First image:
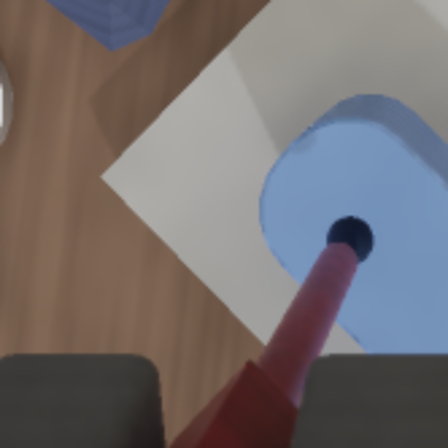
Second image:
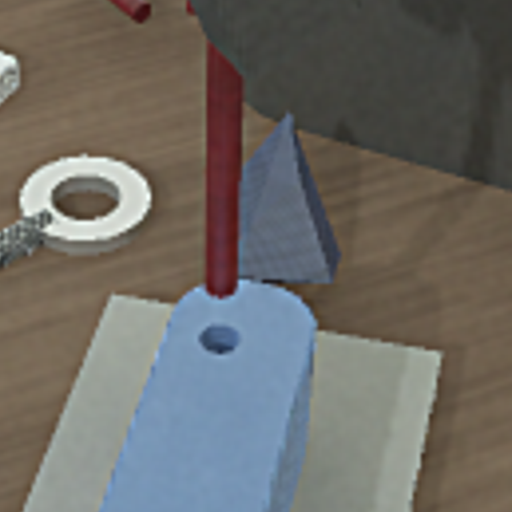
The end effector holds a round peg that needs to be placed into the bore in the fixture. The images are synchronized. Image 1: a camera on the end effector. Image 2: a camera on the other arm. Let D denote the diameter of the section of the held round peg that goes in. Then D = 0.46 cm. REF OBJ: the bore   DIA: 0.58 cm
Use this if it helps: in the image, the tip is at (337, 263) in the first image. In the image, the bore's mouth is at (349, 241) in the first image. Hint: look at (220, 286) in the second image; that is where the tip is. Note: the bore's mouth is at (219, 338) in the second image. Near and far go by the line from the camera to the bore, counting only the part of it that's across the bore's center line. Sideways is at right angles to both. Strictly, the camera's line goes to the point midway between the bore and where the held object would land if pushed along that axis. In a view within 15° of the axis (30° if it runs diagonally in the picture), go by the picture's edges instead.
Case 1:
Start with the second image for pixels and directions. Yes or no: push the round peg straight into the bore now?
Yes. It's lined up and straight, so guide it straight in.

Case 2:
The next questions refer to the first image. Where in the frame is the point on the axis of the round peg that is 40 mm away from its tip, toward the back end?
(265, 406)

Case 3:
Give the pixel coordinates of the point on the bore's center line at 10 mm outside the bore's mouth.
(338, 263)

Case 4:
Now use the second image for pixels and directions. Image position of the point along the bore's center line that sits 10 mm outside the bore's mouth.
(221, 287)

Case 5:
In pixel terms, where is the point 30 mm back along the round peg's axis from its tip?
(224, 108)

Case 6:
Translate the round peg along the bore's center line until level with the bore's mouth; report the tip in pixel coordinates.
(219, 338)

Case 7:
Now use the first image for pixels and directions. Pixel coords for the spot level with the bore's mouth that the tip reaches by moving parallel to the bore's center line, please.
(349, 241)
